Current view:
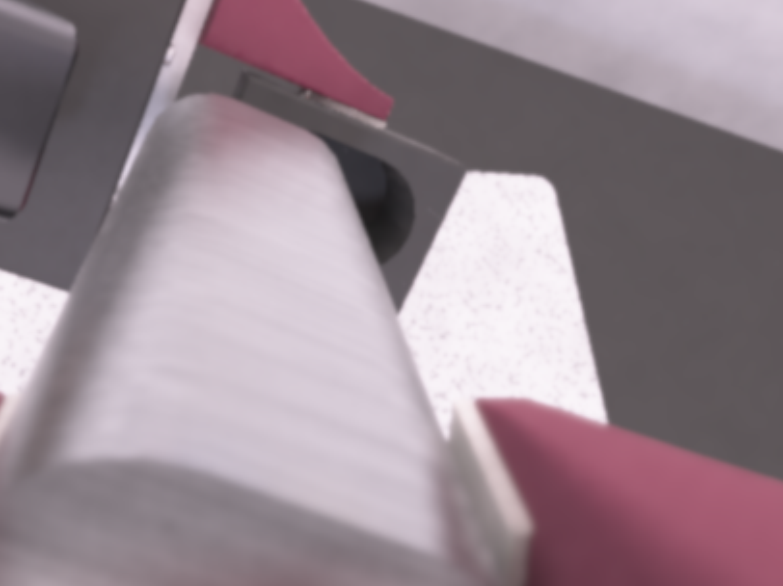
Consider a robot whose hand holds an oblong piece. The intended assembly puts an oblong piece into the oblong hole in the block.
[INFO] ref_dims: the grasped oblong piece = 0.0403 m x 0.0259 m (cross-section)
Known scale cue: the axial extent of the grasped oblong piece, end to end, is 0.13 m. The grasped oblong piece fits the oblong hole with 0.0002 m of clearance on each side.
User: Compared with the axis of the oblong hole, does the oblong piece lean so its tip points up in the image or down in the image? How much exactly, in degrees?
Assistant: up, 6°
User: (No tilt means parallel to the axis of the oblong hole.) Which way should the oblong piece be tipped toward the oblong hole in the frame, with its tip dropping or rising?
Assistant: dropping
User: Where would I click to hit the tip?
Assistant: (242, 176)
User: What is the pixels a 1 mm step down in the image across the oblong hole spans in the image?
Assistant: 4.5
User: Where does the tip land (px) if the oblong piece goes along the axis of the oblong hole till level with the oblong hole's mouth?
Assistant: (240, 161)
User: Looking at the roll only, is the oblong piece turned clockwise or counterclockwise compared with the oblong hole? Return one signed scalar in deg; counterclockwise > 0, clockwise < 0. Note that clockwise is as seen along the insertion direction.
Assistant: -1
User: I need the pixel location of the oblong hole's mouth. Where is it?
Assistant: (326, 202)
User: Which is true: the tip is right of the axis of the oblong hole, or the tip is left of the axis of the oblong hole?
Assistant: left
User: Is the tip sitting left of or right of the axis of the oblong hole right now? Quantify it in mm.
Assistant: left, 19.3 mm
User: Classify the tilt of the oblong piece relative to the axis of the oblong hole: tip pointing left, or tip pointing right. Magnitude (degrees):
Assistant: right, 1°
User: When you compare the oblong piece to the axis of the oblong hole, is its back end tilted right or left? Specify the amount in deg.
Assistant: left, 1°
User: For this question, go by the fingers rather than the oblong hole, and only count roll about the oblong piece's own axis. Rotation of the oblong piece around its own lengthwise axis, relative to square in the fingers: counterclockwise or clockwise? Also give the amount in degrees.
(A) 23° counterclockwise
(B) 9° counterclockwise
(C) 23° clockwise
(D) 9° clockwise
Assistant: C
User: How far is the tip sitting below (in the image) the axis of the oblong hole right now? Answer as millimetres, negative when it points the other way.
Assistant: -9.1
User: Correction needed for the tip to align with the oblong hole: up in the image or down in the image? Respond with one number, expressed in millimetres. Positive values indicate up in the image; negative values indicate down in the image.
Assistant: -9.1
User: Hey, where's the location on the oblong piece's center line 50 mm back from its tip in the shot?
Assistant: (241, 261)
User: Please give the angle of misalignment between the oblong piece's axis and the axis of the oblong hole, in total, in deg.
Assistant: 6°
